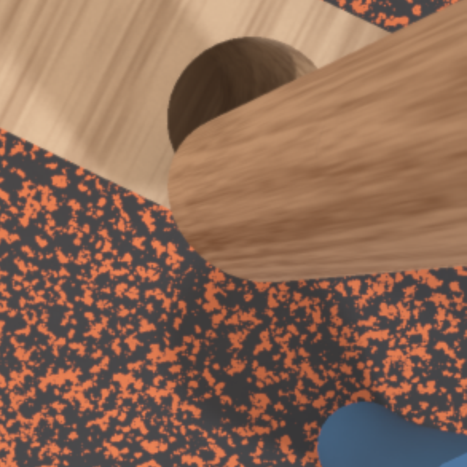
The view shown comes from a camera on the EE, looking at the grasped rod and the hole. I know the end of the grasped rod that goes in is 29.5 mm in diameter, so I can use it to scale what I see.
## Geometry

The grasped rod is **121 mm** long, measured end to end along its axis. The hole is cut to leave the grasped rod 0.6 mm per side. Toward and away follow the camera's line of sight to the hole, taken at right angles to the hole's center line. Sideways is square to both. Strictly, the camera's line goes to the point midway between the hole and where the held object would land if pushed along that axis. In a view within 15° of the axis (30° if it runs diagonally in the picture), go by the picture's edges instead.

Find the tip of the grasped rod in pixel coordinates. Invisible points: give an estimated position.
x=255, y=196
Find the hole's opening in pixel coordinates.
x=250, y=118
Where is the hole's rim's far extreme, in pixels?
x=329, y=146
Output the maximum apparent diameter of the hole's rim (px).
168
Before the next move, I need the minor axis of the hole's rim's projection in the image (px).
162
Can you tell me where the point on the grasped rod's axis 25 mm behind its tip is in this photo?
x=319, y=178
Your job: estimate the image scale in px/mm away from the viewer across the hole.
5.4
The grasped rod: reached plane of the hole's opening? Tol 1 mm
no
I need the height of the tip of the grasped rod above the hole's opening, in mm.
12
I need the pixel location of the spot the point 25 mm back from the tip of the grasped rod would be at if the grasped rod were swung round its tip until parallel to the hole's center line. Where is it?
x=336, y=231
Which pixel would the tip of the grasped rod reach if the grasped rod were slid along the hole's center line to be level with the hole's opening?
x=223, y=182
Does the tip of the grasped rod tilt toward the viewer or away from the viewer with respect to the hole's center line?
away
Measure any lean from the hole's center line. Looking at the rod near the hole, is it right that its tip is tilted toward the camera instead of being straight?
No
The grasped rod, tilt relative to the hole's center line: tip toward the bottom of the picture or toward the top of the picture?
down
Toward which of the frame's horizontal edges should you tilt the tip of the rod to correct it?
Toward the top edge
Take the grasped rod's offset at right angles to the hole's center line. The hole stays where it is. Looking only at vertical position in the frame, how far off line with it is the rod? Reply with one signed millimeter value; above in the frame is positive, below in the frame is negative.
-13 mm
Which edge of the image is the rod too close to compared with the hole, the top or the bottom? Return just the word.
bottom
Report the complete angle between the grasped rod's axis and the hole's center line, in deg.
19
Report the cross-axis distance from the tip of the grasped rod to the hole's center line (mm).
13
